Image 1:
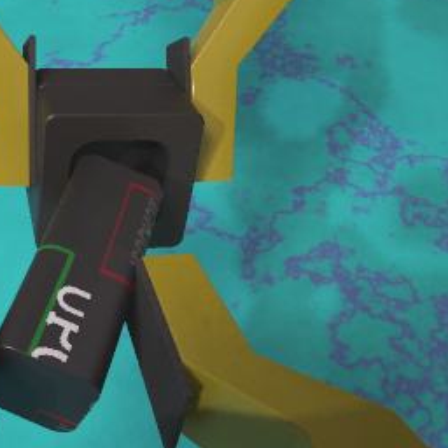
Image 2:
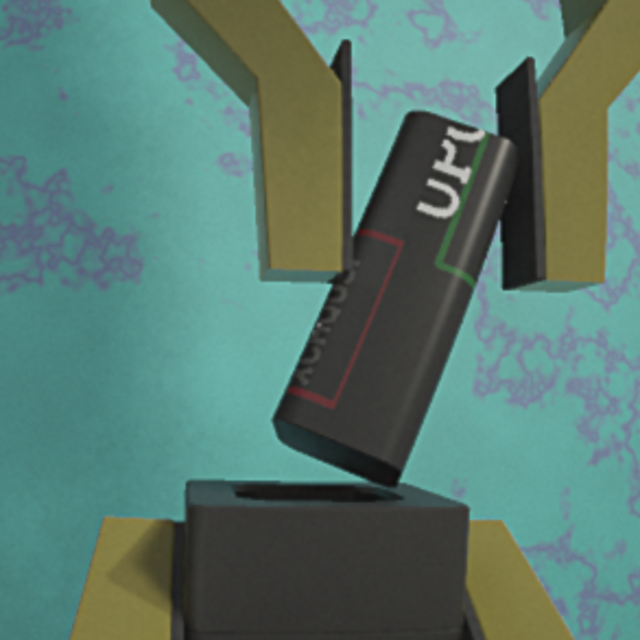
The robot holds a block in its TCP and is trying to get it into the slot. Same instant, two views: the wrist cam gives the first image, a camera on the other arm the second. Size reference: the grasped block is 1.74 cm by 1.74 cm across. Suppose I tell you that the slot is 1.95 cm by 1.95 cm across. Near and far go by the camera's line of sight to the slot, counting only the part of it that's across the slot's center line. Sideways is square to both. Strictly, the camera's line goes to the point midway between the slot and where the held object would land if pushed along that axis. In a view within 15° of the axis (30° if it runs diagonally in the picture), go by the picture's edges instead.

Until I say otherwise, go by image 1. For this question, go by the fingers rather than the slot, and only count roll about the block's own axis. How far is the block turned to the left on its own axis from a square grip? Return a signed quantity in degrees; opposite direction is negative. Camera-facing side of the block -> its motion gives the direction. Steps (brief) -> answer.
Across its tip, its midline runs from (70, 180) to (151, 215)
Square in the fingers, that would run from (68, 186) to (154, 209)
So it's rolled about 12° to the right
Answer: -12
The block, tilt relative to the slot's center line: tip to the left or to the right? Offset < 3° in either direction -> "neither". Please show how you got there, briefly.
Tip at (110, 198)
30 mm back along its center line: (67, 311)
If it were straight, that would be at (146, 297)
The difference has a component of 80.2 px to the left
At about 6.19 px/mm, that's 80.2 / 6.19 = 13.0 mm
Its rear end leans asin(13.0 / 30) = 26° that way, so its tip points to the right
Answer: right
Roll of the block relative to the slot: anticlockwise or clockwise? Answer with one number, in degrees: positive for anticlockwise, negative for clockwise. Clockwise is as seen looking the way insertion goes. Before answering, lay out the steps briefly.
Across its tip, its midline runs from (70, 180) to (151, 215)
Matched to the slot, that would run from (68, 188) to (154, 207)
So it's rolled about 14° clockwise
Answer: -14
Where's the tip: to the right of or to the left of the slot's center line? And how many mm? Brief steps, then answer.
Tip at (110, 198), slot at (119, 186)
Gap along the axis ≈ 4.7 mm
Pushed straight in, it lands at (106, 185)
Its miss has a component of 11.4 px to the left
Scale that way ≈ 4.97 px/mm
Offset = 11.4 / 4.97 = 2.3 mm
Answer: 2.3 mm left
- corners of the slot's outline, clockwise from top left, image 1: (75, 144), (171, 143), (158, 224), (67, 227)
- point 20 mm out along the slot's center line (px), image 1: (142, 245)
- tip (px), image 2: (336, 456)
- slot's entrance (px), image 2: (313, 492)
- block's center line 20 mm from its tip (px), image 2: (394, 318)
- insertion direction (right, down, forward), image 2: [-0.03, 0.99, -0.11]
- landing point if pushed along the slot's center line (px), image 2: (334, 492)
